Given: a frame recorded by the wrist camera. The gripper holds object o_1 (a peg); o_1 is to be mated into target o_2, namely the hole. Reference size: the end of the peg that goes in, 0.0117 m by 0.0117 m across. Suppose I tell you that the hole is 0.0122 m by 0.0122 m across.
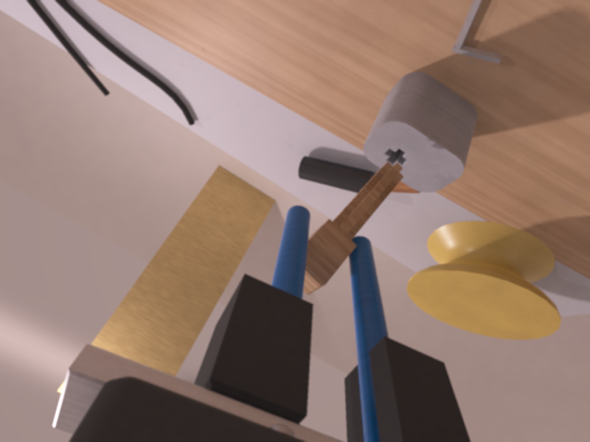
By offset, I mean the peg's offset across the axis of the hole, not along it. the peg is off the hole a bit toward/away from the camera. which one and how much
toward, 4.9 mm
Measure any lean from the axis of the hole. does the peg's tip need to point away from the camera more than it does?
no
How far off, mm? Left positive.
-1.4 mm
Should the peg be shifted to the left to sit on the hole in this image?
Yes
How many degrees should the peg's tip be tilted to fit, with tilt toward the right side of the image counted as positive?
-13.1°
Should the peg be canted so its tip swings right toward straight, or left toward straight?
Left
